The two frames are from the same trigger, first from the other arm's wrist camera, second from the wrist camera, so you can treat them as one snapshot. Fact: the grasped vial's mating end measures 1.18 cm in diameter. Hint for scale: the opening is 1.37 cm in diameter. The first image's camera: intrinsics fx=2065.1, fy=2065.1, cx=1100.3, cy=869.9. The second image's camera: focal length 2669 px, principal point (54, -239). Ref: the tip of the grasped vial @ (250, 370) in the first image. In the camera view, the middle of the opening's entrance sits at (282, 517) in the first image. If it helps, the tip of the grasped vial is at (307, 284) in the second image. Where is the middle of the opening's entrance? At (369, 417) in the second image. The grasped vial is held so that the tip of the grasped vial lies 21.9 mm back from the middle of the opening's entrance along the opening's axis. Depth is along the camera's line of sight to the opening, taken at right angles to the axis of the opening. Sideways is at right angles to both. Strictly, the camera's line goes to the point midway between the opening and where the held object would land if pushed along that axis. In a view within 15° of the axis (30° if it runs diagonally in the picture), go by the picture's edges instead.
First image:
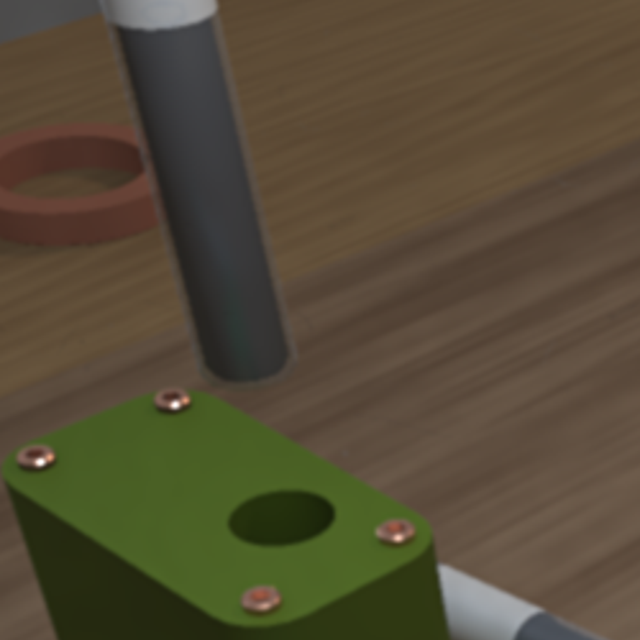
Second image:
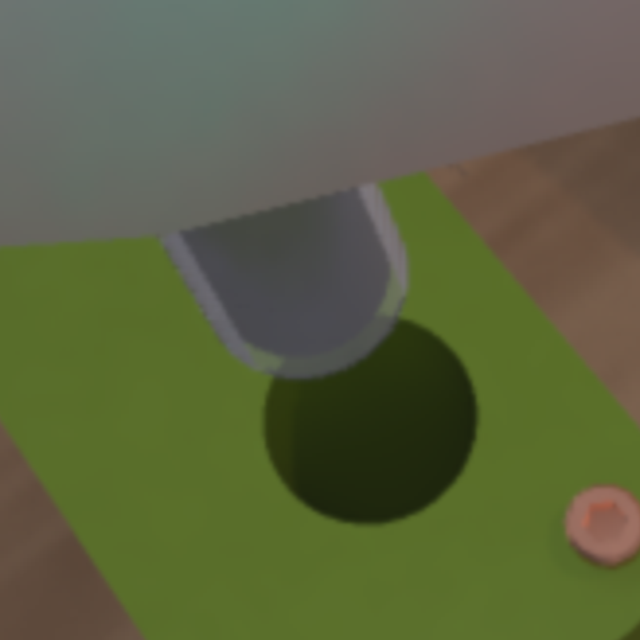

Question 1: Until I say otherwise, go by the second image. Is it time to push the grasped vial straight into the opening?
Yes. It's lined up and straight, so slide it straight in.
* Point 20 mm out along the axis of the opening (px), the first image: (251, 384)
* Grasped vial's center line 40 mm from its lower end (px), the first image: (171, 52)
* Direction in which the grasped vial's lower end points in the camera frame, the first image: [-0.05, 0.75, 0.66]
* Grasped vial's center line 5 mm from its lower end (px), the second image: (289, 248)
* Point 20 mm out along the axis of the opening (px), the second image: (311, 300)
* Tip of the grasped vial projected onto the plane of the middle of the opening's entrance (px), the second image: (371, 414)
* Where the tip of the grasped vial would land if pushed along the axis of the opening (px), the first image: (283, 517)
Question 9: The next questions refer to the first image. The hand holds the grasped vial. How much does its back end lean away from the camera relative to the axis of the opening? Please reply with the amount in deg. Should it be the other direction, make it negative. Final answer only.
+1.5
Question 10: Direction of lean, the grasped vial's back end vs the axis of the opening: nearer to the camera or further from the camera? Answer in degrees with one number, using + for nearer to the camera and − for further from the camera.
-1.5
